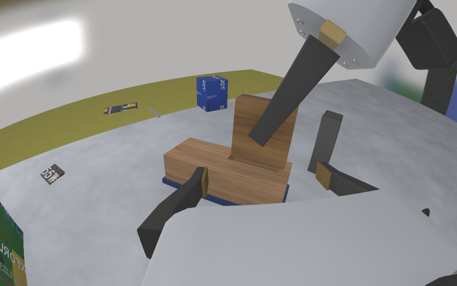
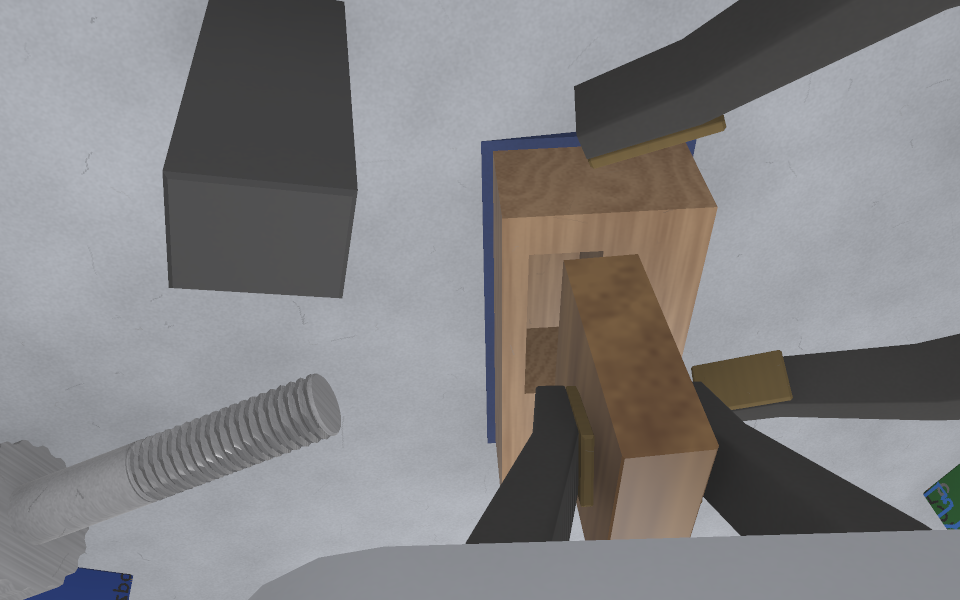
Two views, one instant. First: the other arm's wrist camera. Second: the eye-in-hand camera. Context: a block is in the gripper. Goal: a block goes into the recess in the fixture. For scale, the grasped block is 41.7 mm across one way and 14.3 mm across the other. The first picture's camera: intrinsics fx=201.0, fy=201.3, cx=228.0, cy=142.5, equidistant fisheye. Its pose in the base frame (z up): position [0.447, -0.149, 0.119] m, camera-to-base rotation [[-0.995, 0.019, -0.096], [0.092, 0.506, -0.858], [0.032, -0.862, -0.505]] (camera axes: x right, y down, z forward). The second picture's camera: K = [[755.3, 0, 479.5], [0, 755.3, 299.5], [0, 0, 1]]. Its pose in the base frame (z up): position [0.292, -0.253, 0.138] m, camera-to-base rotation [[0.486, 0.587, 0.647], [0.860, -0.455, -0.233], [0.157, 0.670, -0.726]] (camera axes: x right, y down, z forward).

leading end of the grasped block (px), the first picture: (259, 158)
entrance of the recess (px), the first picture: (254, 161)
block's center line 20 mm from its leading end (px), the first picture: (263, 134)
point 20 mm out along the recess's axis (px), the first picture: (257, 138)
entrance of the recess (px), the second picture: (560, 328)
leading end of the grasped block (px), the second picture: (591, 334)
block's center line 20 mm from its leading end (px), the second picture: (614, 409)
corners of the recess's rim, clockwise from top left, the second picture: (528, 255), (603, 250), (587, 390), (524, 393)
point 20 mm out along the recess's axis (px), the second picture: (574, 399)
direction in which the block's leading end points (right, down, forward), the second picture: [-0.11, -0.66, 0.74]
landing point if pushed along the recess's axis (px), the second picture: (586, 312)
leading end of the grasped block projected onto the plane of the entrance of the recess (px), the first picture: (258, 165)
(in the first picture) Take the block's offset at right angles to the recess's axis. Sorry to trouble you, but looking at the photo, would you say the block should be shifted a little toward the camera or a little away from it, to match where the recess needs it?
away
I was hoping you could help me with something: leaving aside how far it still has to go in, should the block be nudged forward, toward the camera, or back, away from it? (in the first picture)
back
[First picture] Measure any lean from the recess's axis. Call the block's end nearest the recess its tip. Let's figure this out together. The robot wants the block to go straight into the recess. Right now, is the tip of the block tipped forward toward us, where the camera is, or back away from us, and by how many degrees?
Back away from us, 2.6 degrees.
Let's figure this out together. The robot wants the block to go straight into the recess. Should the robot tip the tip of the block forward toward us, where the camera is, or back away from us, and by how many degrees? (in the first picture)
Forward toward us, 2.6 degrees.
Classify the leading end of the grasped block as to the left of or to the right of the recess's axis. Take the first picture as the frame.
right
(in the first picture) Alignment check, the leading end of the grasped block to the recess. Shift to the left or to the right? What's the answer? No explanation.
left
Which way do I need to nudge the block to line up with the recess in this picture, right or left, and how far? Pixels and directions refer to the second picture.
Left, 6.1 mm
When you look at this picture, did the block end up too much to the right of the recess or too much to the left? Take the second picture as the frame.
right
